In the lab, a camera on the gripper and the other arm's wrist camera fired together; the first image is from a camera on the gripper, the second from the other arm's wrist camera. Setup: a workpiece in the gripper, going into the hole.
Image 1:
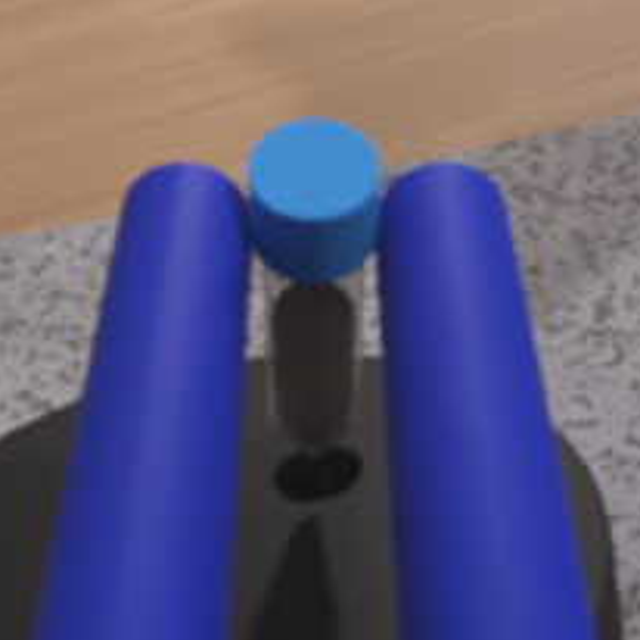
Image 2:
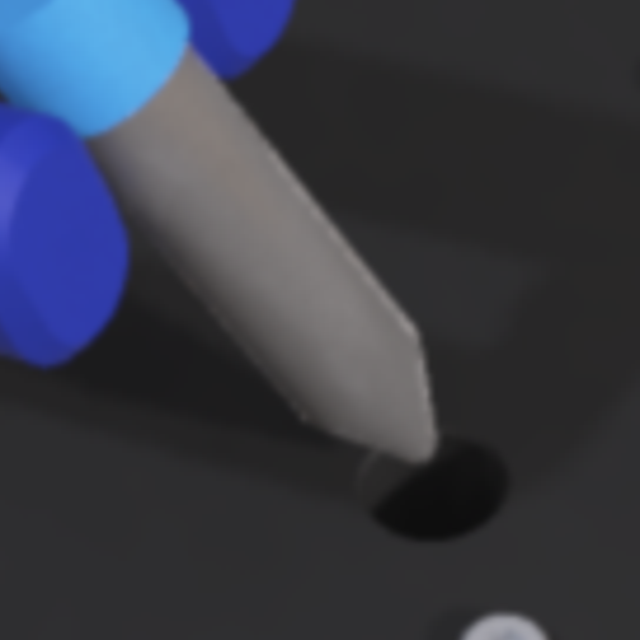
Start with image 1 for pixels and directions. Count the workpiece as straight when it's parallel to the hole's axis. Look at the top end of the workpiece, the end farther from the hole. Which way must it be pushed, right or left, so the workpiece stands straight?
Left
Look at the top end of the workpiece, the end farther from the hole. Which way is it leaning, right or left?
Right
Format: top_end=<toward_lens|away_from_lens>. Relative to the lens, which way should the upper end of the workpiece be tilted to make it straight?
top_end=away_from_lens
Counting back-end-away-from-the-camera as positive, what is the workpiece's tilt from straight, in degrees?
-25.7 degrees
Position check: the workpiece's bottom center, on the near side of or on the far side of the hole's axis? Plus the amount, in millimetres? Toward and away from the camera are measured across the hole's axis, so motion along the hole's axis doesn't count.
0.7 mm to the near side
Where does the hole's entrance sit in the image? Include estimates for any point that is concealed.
(316, 472)
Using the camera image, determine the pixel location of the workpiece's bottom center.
(313, 448)
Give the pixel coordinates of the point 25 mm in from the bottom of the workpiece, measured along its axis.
(313, 333)
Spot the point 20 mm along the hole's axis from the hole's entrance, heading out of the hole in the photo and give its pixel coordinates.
(282, 340)
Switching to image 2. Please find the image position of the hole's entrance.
(432, 483)
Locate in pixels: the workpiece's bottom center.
(420, 449)
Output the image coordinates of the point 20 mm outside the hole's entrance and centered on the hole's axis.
(421, 301)
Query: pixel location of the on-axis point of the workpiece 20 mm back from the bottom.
(283, 283)
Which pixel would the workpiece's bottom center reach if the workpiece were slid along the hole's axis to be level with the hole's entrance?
(423, 485)
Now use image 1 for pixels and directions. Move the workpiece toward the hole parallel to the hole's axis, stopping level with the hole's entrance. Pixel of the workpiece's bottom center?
(320, 474)
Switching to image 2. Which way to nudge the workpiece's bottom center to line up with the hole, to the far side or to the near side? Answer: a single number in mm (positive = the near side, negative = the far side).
-0.1
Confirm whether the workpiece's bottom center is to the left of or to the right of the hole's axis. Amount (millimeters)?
0.8 mm left
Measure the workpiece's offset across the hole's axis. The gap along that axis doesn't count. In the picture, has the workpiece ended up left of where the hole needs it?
Yes
